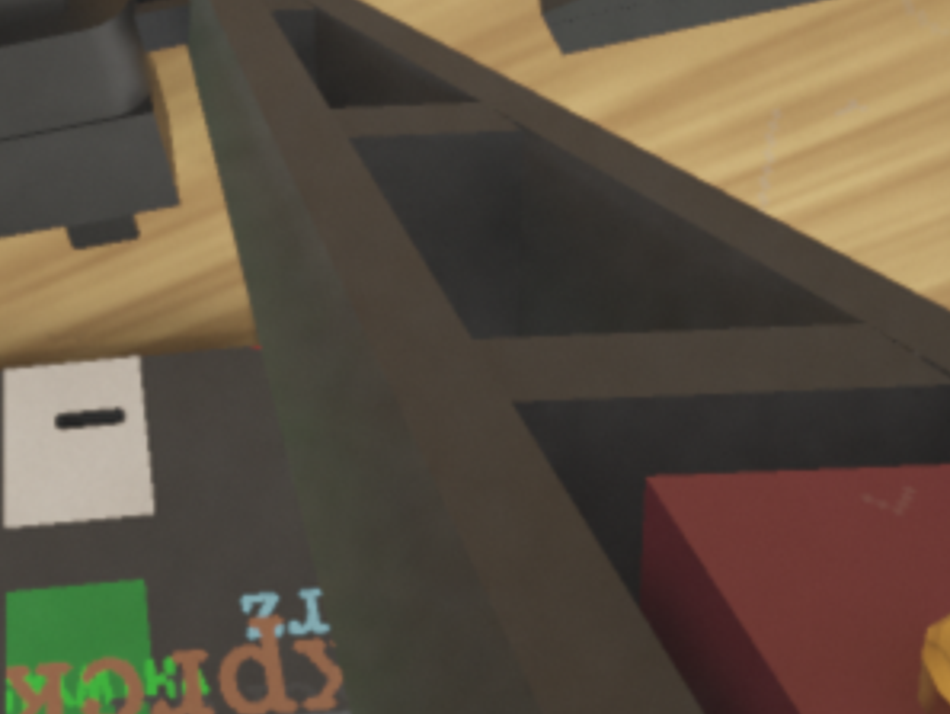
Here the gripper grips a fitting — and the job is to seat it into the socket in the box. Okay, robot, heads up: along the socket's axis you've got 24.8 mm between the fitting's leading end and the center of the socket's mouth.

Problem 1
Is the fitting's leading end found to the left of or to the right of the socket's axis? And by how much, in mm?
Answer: right, 4.0 mm
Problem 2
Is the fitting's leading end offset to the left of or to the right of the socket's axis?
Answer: right
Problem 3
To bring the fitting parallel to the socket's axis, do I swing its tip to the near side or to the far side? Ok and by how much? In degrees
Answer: far side, 1 deg
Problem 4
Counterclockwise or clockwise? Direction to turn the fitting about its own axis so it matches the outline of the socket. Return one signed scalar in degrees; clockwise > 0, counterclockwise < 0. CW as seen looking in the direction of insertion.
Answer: -1
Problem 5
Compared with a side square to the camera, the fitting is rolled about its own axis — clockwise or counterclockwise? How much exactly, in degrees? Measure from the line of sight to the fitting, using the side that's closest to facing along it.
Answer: clockwise, 12 deg
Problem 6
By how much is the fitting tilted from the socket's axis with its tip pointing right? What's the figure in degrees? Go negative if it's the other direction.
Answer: 7
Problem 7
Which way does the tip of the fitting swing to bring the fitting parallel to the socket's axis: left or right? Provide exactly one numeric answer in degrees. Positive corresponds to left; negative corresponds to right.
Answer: 7
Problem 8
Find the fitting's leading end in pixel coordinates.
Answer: [106, 240]
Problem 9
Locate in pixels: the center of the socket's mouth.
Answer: [90, 418]
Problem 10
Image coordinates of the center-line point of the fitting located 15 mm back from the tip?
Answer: [67, 126]
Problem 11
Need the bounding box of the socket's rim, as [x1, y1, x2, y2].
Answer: [53, 407, 126, 430]
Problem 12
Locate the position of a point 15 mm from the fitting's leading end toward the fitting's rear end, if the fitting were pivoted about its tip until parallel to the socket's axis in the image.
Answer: [89, 123]
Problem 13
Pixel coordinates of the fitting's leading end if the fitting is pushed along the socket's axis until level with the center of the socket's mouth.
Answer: [128, 403]
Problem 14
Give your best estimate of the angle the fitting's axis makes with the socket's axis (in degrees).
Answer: 7 deg
